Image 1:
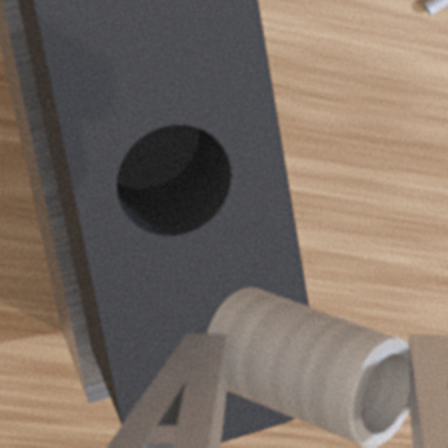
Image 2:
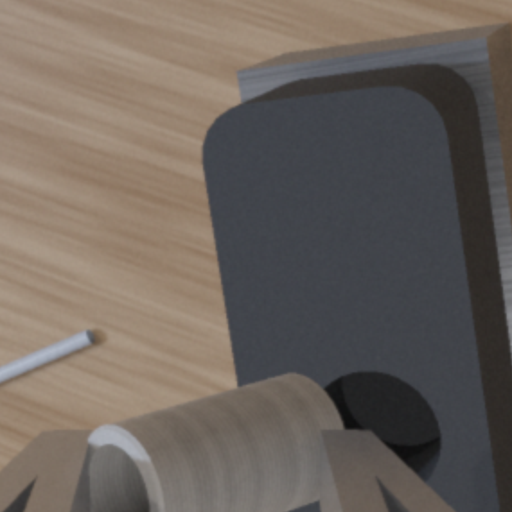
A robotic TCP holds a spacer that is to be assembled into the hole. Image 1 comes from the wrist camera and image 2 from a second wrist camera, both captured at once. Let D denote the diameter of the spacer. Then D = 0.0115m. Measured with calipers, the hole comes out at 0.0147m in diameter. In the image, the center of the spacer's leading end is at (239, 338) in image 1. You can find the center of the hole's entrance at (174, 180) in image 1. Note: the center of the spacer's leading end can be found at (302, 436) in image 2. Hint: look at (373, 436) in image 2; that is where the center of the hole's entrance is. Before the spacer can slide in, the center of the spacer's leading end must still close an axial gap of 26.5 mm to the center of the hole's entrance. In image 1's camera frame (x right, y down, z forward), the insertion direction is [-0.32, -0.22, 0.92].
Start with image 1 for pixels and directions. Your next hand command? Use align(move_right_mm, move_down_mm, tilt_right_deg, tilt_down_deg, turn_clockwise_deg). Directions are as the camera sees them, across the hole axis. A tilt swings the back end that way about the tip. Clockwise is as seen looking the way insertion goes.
align(-1.2, -9.4, -33, 0, 0)
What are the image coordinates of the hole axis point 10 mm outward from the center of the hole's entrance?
(193, 208)
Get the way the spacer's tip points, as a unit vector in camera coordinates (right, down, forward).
[-0.78, -0.15, 0.61]
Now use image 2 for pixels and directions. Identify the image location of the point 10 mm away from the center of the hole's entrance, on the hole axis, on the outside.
(353, 470)
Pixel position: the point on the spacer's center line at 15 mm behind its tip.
(171, 478)
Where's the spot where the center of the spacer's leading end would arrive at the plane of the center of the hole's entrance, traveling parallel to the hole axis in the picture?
(362, 352)
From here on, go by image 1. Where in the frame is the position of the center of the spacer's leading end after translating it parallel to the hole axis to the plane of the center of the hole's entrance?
(185, 249)
